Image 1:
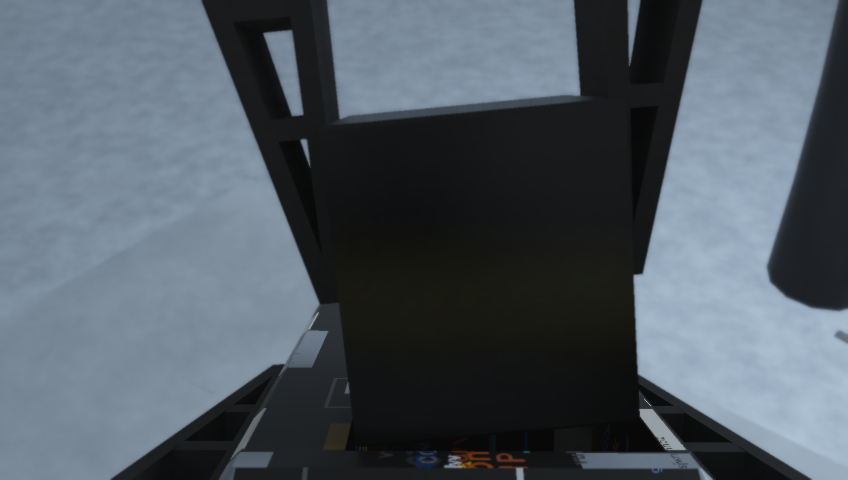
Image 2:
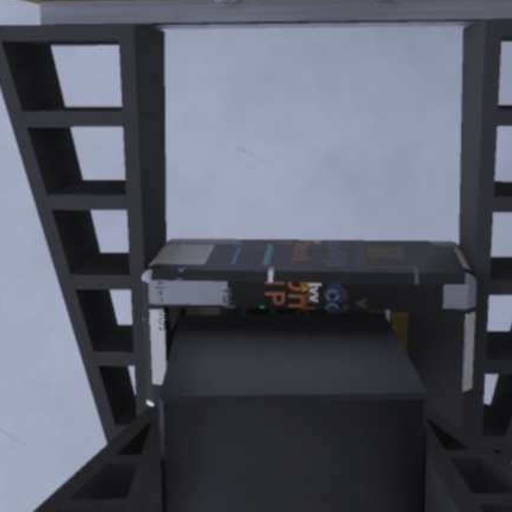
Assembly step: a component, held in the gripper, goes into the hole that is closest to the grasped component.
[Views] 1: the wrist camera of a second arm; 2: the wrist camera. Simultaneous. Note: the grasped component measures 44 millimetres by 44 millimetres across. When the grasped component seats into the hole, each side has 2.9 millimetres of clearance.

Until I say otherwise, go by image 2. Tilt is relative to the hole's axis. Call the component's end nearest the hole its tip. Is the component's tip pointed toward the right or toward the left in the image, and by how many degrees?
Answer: Toward the left, 5°

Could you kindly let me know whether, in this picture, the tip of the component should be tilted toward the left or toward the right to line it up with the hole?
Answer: The tip should be tilted toward the right.

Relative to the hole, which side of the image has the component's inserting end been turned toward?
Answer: Left

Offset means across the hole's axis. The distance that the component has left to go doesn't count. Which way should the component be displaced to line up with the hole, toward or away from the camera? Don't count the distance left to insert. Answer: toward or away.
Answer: away

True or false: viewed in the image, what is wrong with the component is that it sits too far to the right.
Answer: True

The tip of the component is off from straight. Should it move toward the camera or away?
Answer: toward

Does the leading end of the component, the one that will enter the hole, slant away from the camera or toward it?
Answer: away

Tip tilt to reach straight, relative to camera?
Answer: 4° toward the camera.
